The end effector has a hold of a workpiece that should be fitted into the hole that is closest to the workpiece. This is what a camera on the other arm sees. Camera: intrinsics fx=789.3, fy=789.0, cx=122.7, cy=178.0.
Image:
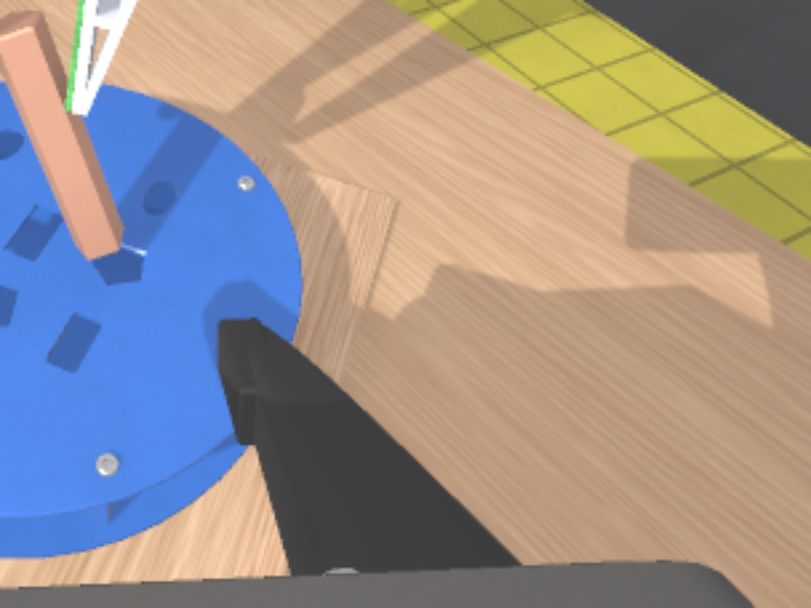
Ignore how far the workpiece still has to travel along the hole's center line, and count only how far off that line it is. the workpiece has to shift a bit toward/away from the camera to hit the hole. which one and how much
toward, 2.3 mm

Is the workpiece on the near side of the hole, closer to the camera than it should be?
No

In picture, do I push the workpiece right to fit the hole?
Yes

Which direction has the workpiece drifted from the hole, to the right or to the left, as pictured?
It has drifted to the left.

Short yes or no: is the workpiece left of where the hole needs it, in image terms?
Yes

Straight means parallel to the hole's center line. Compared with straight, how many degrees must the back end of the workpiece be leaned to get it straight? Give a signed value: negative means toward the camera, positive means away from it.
-10°

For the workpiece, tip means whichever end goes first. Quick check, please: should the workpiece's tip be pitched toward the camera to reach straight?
No

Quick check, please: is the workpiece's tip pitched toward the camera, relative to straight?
Yes

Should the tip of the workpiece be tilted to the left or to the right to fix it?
The tip should be tilted to the left.

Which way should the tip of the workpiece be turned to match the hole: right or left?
Left

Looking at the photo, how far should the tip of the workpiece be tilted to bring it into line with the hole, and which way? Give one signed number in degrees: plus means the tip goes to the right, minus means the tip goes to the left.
-17°
